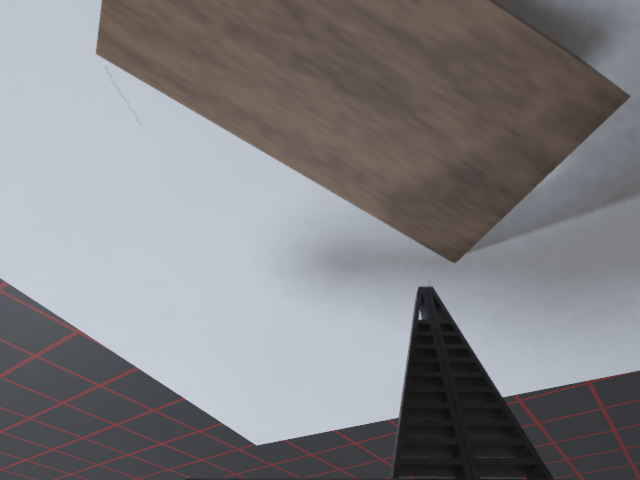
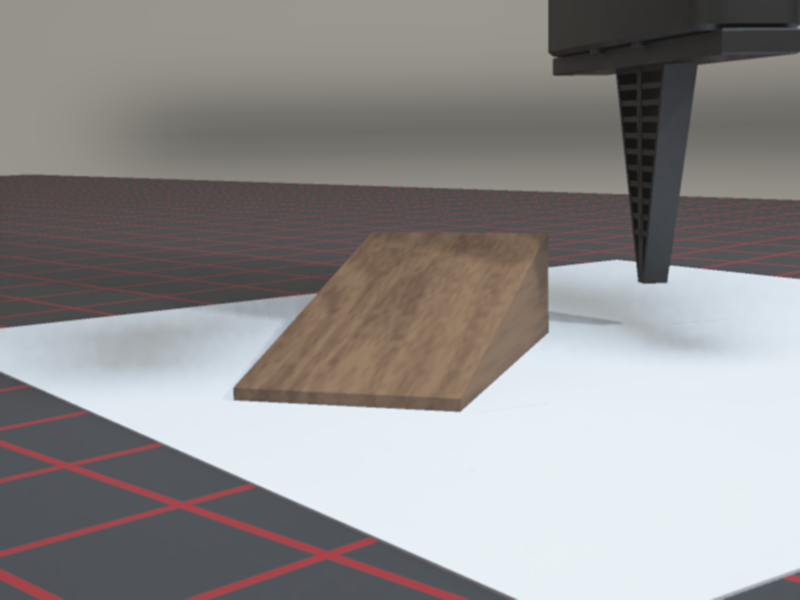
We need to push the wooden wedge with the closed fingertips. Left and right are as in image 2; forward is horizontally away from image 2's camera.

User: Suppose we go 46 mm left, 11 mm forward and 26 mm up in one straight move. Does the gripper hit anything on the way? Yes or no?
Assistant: No
